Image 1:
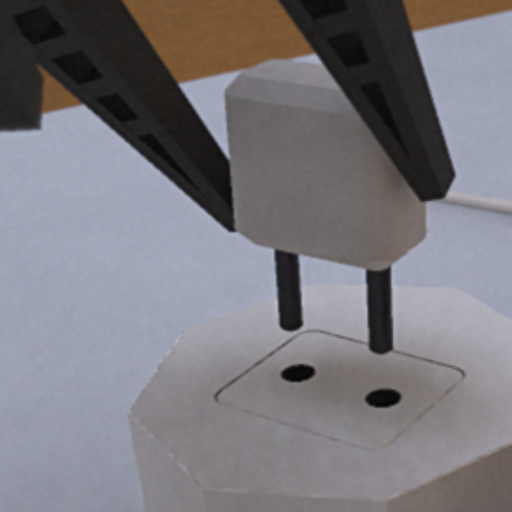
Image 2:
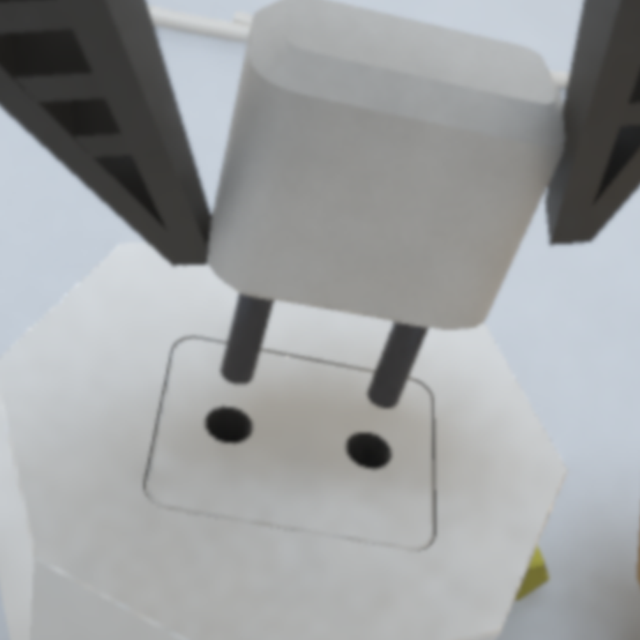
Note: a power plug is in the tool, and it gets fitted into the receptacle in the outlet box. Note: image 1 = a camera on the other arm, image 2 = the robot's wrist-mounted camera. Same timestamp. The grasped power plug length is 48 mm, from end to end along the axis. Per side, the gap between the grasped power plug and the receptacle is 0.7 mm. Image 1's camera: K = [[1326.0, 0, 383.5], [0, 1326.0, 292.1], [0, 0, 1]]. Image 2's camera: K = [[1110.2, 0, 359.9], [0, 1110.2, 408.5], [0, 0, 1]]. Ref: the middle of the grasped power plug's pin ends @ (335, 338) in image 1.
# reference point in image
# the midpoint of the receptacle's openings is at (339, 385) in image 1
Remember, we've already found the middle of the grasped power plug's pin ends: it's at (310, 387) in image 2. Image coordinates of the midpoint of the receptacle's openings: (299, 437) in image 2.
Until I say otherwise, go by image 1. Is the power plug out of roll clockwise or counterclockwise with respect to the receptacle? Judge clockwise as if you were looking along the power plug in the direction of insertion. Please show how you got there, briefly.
Across its lower end, its midline runs from (282, 325) to (391, 352)
Matched to the receptacle, that would run from (284, 323) to (389, 354)
So it's rolled about 3° counterclockwise
Answer: counterclockwise

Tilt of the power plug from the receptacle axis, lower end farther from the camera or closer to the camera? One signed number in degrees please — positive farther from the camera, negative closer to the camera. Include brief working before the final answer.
Lower end at (335, 338)
30 mm back along its center line: (327, 179)
If it were straight, that would be at (319, 182)
The difference has a component of 1.9 px farther from the camera
At about 2.23 px/mm, that's 1.9 / 2.23 = 0.9 mm
Its tail end leans asin(0.9 / 30) = 2° that way, so its lower end points closer to the camera
Answer: -2
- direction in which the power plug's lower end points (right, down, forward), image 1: [0.03, 0.90, 0.43]
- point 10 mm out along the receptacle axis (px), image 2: (315, 388)
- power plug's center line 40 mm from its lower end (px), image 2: (397, 118)
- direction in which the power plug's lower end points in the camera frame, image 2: [-0.26, 0.68, 0.69]
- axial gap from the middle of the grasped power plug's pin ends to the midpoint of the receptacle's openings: 9.2 mm
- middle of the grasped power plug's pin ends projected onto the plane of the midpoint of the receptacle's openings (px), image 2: (296, 432)
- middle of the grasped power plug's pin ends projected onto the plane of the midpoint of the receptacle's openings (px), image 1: (340, 382)

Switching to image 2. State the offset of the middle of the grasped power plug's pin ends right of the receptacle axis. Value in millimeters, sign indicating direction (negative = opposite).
-0.7

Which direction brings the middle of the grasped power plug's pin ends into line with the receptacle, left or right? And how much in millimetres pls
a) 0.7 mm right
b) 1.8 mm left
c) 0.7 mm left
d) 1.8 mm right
a
